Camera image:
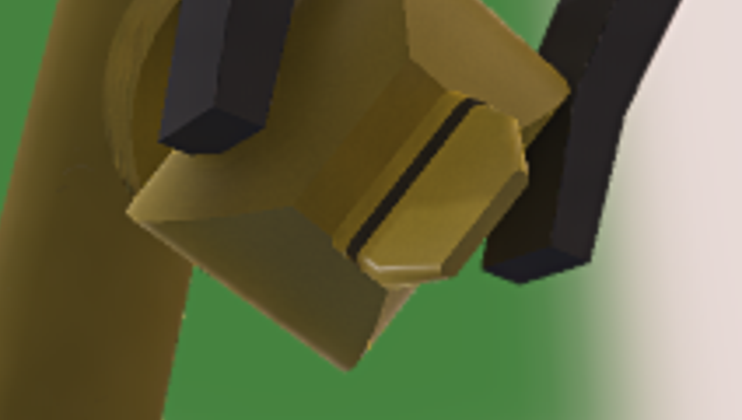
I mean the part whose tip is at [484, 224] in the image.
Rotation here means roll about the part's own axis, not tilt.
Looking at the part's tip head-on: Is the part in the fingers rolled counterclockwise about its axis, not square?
No
